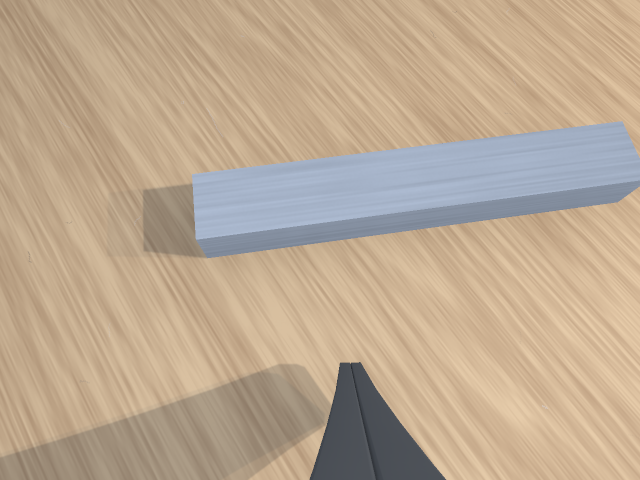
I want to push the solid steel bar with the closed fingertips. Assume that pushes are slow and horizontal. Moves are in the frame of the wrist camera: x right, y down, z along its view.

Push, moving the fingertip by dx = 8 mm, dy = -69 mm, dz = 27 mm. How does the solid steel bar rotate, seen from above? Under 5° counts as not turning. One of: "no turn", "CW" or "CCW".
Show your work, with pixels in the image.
The push goes from (349, 388) to (366, 166).
In the image, it goes mostly up.
The center of mass is at (417, 189).
The push's line passes left of the center of mass.
Pushing up, left of the center of mass, turns it clockwise.
Answer: CW
